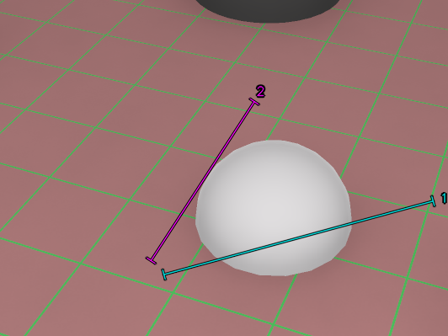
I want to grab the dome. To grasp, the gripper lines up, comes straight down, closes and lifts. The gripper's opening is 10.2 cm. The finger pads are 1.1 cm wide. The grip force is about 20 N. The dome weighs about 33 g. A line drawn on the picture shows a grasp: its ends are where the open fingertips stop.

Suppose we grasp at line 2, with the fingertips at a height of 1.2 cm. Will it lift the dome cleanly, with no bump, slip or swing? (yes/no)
no
